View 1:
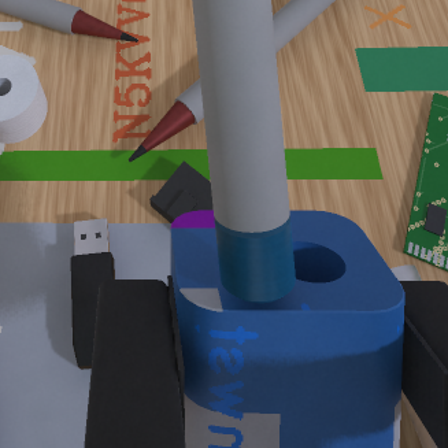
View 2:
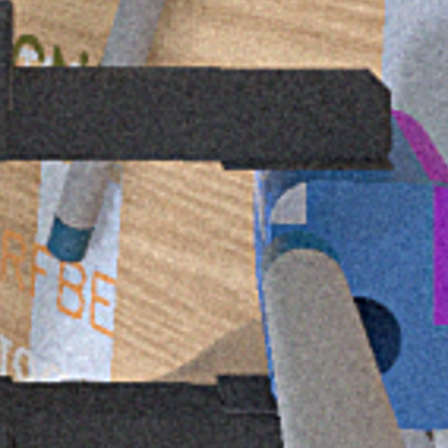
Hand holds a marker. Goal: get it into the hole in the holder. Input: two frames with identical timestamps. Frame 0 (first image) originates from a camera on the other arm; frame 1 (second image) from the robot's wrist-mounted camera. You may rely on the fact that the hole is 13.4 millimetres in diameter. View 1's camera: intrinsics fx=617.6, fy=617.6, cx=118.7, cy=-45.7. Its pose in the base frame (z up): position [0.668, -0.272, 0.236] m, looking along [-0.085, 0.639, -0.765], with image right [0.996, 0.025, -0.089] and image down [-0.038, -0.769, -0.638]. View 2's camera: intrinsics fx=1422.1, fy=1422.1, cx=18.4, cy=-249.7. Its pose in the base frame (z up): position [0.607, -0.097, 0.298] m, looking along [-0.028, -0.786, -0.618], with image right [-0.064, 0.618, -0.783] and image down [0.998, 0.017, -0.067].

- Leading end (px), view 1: [257, 282]
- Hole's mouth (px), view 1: [308, 260]
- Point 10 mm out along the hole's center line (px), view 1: [309, 209]
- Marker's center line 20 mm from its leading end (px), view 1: [247, 171]
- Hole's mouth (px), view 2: [360, 338]
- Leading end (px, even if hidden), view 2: [300, 269]
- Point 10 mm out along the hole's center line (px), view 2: [368, 365]
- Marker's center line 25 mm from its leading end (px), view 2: [311, 315]
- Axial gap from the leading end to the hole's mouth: 1.9 mm
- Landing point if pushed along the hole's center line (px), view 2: [299, 265]
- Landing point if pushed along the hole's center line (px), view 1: [257, 293]
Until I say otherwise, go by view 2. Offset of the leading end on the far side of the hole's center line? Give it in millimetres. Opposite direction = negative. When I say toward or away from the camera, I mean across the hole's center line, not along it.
-13.4
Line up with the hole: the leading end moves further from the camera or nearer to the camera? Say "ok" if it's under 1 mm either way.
Further
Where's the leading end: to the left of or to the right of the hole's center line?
Left
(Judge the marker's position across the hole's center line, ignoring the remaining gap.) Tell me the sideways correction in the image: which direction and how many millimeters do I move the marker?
Right, 6.4 mm
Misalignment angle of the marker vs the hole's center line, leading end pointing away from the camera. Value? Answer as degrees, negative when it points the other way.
6.1
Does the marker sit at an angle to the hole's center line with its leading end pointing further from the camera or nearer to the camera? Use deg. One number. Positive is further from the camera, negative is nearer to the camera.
6.1
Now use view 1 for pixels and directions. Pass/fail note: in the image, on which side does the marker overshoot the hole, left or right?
Left
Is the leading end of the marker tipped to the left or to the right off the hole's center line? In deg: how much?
5.6° right
